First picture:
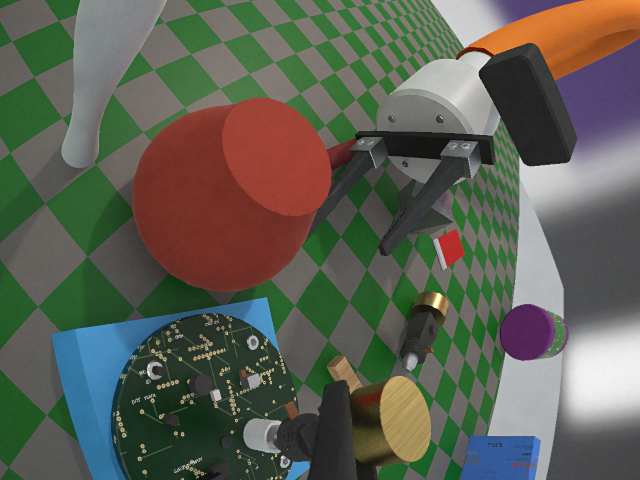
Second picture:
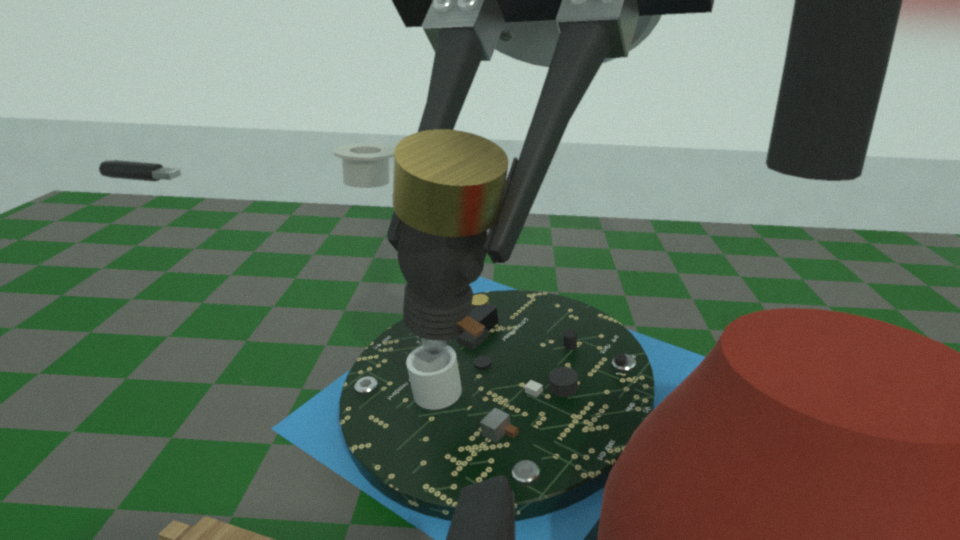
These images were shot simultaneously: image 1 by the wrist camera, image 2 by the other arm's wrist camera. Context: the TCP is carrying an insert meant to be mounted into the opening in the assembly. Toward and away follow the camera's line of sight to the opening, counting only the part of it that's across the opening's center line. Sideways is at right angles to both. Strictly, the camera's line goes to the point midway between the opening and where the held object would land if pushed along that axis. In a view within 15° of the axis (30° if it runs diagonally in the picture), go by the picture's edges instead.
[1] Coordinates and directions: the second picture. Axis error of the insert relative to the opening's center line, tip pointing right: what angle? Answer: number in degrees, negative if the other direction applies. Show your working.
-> Tip at (433, 347)
50 mm back along its center line: (448, 193)
If it were straight, that would be at (402, 183)
The difference has a component of 42.2 px right
At about 4.27 px/mm, that's 42.2 / 4.27 = 9.9 mm
Its tail end leans asin(9.9 / 50) = 11° that way, so its tip points left
So: -11

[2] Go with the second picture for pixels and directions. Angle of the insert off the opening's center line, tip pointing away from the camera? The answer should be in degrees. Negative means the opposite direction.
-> +8

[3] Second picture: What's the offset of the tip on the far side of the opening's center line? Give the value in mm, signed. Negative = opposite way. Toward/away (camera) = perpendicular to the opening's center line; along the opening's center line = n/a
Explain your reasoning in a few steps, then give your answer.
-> The second picture: tip at (433, 347), opening at (431, 358)
The first picture: tip at (277, 441), opening at (276, 437)
Let g be the gap along the axis, d the offset away from the second picture's camera, and s the offset to the right in the second picture
s ≈ 1.2 mm
In the second picture it looks 2.9 mm out along the axis: 0.78 g + 0.63 d = 2.9
In the first picture it looks 1.6 mm across the axis (down is positive): 0.99 d - 0.17 s = 1.6
Solving: g = 2.2 mm, d = 1.8 mm
So: +1.8

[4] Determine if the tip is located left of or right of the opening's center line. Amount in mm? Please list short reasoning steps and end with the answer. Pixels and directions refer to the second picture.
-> Tip at (433, 347), opening at (431, 358)
Gap along the axis ≈ 2.2 mm
Pushed straight in, it lands at (434, 354)
Its miss has a component of 4.3 px right
Scale that way ≈ 3.63 px/mm
Offset = 4.3 / 3.63 = 1.2 mm
So: right, 1.2 mm
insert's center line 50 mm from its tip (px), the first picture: (380, 424)
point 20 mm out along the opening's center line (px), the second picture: (419, 299)
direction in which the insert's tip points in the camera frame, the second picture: [-0.11, 0.79, 0.61]
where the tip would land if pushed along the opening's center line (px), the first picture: (273, 440)
